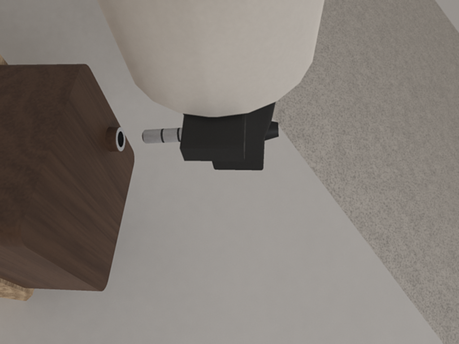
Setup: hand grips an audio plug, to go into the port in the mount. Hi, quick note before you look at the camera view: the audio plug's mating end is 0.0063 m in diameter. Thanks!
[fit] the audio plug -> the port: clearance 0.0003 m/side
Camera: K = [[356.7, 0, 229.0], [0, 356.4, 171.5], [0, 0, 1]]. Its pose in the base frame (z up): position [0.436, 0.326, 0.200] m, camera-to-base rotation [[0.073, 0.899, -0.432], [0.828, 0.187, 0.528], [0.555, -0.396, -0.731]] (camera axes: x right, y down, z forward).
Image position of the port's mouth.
[120, 139]
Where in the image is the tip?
[143, 136]
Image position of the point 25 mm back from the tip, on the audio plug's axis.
[197, 133]
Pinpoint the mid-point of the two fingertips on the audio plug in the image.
[239, 138]
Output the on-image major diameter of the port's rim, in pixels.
16
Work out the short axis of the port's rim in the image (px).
6
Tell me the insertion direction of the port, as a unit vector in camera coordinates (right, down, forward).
[-1.00, -0.01, 0.08]
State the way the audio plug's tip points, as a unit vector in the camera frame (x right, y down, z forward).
[-0.99, 0.04, 0.13]
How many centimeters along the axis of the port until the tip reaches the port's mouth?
0.70 cm
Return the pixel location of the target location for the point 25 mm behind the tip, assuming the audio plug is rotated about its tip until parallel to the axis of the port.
[197, 137]
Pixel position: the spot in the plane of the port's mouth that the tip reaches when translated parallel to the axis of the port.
[128, 136]
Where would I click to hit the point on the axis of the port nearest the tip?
[136, 139]
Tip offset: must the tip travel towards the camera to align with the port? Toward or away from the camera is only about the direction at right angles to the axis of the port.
Yes
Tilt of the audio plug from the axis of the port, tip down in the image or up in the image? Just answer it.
Down
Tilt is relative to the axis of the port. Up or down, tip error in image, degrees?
Down 3°
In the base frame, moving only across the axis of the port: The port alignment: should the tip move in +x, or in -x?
+x
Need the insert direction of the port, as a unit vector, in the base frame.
[-0.12, -0.79, -0.61]
